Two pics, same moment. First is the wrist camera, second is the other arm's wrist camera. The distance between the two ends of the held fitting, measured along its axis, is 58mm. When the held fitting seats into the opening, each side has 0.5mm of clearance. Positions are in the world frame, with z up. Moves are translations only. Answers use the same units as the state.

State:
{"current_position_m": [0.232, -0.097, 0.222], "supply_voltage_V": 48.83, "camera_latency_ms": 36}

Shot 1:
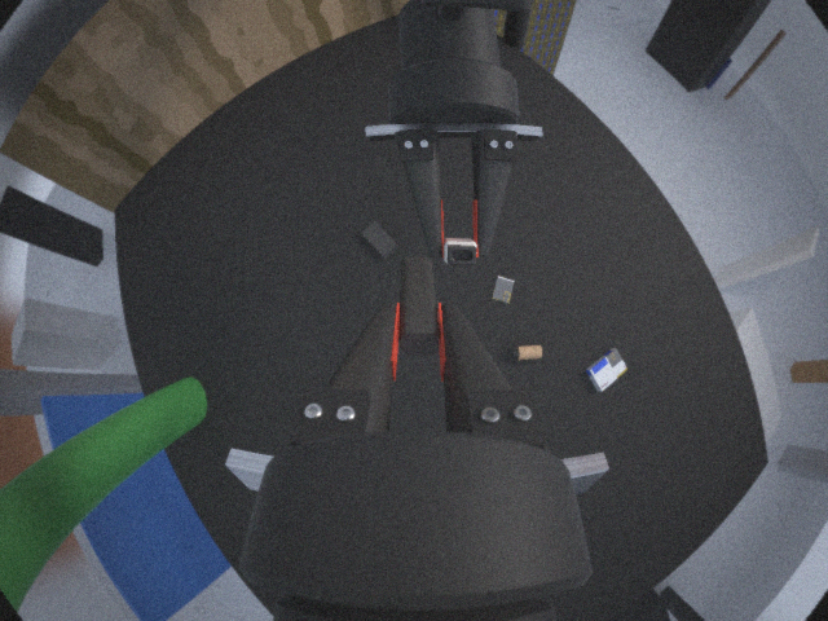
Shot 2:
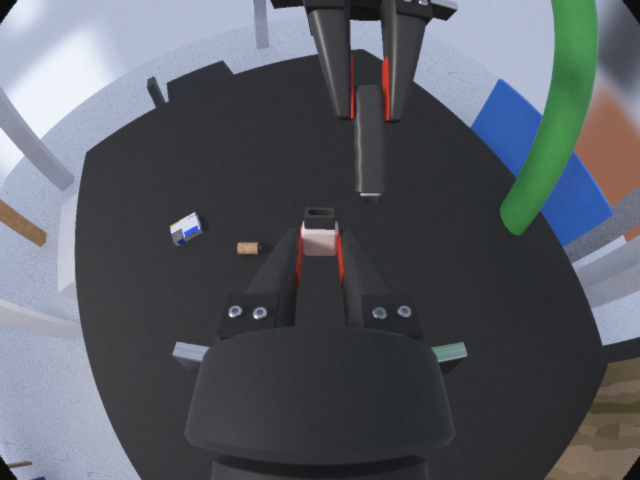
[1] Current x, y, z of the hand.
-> [0.232, -0.097, 0.222]
